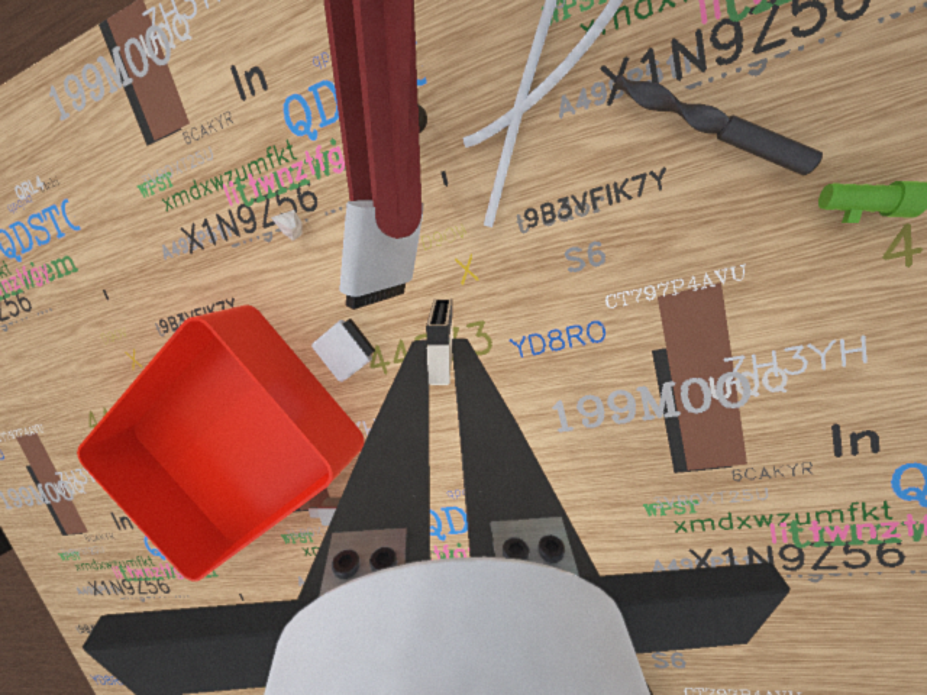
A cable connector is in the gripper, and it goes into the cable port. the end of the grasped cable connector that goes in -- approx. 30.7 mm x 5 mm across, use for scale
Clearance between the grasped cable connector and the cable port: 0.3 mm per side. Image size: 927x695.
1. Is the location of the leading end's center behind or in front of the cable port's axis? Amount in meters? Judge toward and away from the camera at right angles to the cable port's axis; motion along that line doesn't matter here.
Behind, 0.0130 m
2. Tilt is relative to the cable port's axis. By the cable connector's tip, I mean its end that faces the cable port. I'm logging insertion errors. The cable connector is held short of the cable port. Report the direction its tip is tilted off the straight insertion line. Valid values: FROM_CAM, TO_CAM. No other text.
FROM_CAM
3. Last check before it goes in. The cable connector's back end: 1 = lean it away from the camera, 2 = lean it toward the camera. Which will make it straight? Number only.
1
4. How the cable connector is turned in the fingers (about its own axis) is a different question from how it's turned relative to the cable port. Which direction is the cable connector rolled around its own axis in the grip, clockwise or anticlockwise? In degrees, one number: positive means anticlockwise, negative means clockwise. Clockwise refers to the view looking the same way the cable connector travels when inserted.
15.2
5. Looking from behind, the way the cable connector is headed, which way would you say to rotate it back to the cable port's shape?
Counterclockwise.
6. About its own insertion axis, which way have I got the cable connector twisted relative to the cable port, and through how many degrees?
Clockwise, through 31.2 degrees.
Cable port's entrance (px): (440, 311)
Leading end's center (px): (376, 299)
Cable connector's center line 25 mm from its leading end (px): (384, 239)
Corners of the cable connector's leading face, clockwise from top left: (343, 305), (396, 289), (405, 293), (353, 310)
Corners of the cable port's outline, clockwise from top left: (436, 299), (449, 299), (445, 325), (429, 325)
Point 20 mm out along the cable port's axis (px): (438, 260)
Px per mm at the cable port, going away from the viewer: 0.8
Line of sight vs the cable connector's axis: 65.9°
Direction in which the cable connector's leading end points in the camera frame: [-0.21, 0.85, 0.47]
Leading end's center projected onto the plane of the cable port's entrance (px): (377, 304)
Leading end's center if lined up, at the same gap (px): (440, 306)
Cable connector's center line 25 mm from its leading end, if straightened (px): (370, 236)
